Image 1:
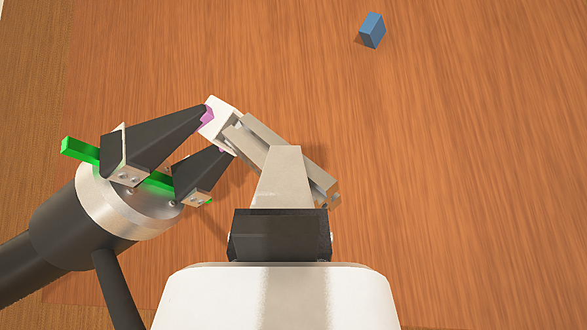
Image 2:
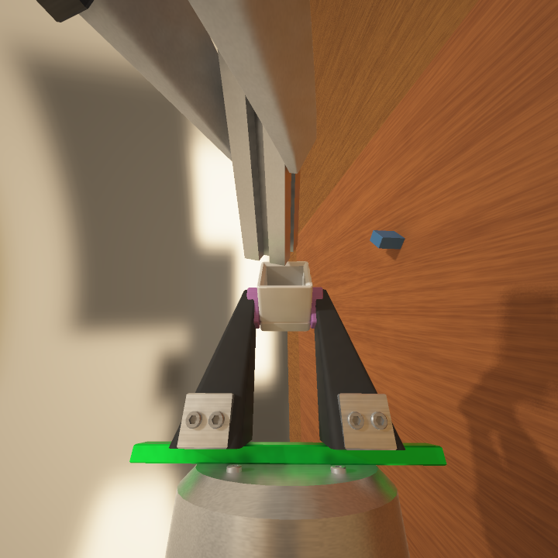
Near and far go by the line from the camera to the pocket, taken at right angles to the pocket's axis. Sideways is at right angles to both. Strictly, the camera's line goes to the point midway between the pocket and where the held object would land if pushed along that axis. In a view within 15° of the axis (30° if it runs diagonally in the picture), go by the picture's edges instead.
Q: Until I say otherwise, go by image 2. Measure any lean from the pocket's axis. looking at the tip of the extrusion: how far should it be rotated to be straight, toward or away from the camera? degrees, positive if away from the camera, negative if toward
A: -6°

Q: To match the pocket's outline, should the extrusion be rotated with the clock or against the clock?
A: against

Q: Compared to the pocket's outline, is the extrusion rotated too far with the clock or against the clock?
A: with

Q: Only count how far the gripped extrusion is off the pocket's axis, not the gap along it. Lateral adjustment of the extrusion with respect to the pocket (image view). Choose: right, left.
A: Right

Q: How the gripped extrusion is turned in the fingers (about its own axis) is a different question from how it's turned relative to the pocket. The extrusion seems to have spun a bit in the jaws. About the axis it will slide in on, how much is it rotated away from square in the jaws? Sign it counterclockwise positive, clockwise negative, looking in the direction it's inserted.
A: 17°

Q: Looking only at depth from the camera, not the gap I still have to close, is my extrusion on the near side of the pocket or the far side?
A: It's on the far side.

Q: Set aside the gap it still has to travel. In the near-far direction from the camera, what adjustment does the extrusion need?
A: Move it nearer the camera.

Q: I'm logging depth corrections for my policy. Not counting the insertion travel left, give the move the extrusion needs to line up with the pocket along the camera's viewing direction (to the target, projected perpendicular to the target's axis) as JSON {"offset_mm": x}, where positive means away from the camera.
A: {"offset_mm": -2}
